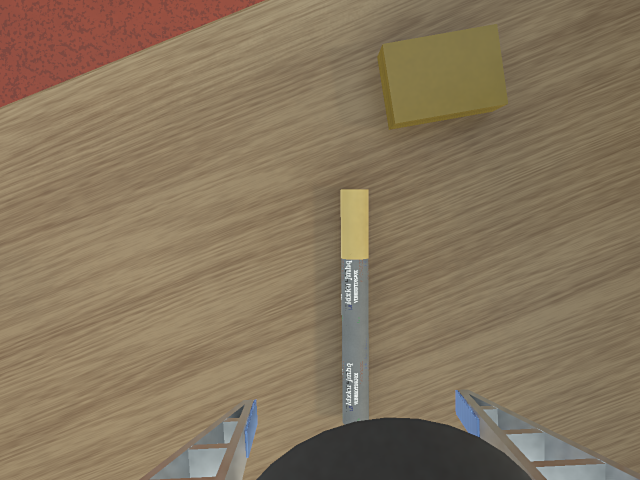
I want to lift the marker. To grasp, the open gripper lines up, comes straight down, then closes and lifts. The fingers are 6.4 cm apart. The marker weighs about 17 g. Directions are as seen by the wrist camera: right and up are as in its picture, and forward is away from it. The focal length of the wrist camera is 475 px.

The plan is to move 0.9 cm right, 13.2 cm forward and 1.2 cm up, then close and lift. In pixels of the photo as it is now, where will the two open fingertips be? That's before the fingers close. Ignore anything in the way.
(301, 312) and (407, 307)

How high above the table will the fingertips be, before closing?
0.6 cm

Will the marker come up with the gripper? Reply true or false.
true
